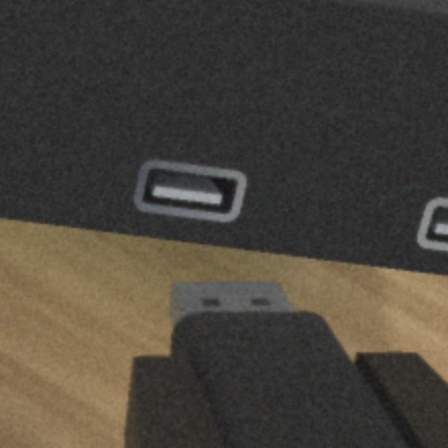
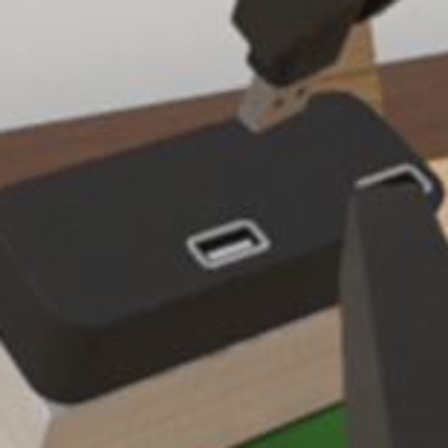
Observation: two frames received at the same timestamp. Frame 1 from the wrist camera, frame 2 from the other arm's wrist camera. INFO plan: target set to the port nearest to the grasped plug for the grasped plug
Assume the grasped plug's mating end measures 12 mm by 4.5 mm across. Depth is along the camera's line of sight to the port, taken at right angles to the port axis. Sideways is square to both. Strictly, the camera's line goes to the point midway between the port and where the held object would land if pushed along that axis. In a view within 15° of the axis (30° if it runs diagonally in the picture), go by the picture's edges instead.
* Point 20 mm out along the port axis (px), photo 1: (222, 240)
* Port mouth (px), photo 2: (228, 243)
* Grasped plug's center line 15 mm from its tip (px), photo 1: (253, 361)
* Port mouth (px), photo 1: (190, 191)
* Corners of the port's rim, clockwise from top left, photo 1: (149, 167), (238, 179), (230, 214), (141, 202)
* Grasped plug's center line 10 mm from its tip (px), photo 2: (287, 70)
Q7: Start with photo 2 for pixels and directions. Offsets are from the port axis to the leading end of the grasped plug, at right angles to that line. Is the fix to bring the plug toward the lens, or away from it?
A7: Away from the lens, 3.4 mm.
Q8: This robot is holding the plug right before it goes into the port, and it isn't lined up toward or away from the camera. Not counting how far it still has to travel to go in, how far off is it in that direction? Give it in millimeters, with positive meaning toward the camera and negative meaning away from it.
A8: +3.4 mm
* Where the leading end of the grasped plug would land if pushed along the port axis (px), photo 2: (219, 254)
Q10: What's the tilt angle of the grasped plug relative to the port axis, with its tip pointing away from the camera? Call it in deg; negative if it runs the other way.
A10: 2
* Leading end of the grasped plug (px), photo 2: (270, 113)
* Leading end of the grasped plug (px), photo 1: (222, 298)
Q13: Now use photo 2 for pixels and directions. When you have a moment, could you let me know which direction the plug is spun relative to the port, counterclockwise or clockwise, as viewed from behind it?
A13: Counterclockwise
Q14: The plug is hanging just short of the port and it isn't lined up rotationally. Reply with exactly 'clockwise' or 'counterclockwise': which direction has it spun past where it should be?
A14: counterclockwise
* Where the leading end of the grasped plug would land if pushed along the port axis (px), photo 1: (166, 199)
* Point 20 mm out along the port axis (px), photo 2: (255, 166)
